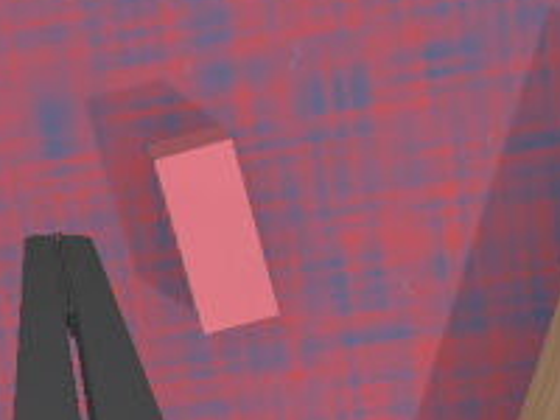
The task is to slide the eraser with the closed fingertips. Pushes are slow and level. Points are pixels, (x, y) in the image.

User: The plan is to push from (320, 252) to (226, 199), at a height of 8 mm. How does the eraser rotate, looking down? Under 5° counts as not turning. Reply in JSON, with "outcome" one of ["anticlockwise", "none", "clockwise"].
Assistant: {"outcome": "anticlockwise"}
